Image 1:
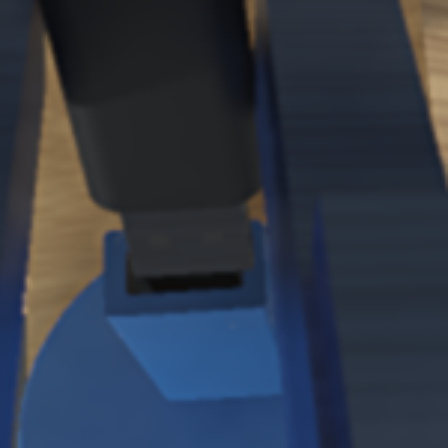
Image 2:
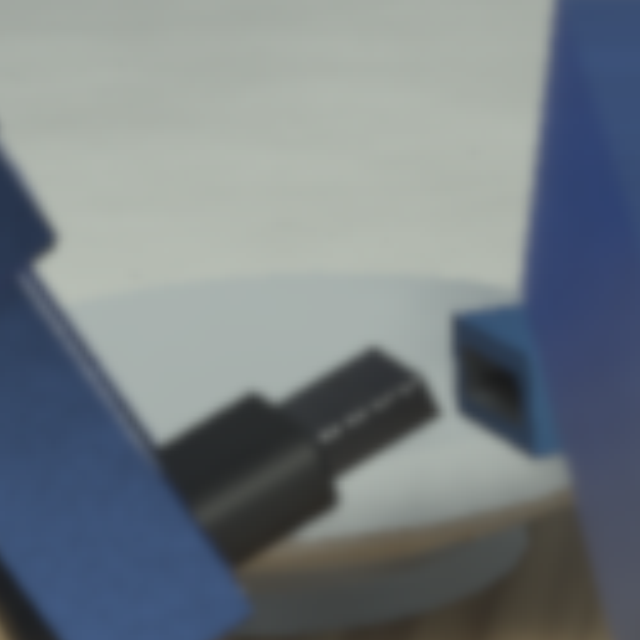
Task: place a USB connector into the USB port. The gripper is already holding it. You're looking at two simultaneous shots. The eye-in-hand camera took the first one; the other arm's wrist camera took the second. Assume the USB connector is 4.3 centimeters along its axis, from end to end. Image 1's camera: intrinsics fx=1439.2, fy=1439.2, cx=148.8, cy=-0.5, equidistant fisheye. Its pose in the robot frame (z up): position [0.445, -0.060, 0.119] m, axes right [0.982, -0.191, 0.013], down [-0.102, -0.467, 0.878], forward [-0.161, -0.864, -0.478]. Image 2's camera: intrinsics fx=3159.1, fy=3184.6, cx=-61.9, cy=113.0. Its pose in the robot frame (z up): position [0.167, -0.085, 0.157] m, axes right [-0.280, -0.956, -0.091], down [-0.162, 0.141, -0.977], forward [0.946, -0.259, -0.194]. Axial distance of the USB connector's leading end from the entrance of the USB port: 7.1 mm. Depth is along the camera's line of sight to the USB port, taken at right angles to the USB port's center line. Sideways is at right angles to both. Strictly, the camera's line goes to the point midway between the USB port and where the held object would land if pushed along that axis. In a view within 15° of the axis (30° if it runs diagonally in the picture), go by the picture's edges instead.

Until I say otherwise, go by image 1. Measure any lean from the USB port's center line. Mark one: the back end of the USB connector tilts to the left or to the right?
right
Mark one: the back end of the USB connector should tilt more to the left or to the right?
left
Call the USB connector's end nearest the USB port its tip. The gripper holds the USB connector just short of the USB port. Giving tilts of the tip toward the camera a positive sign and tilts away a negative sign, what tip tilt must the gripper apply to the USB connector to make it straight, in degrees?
-20°
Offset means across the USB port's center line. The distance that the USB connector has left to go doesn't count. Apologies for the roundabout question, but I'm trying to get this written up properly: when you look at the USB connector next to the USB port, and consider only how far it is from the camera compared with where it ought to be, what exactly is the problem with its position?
It's too close to the camera
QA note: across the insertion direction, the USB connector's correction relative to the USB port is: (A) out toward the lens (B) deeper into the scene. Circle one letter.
B
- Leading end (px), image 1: (194, 258)
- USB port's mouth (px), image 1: (183, 268)
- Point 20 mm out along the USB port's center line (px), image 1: (152, 204)
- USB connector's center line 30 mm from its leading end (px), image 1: (150, 35)
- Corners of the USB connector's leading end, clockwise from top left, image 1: (136, 244), (253, 237), (253, 271), (134, 278)
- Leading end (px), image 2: (409, 378)
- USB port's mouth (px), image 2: (491, 385)
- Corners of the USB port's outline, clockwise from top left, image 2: (460, 341), (520, 374), (523, 431), (464, 395)
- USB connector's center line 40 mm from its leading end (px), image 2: (34, 604)
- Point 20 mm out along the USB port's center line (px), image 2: (286, 420)
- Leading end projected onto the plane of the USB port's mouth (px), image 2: (480, 366)
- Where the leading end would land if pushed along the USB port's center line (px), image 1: (203, 278)
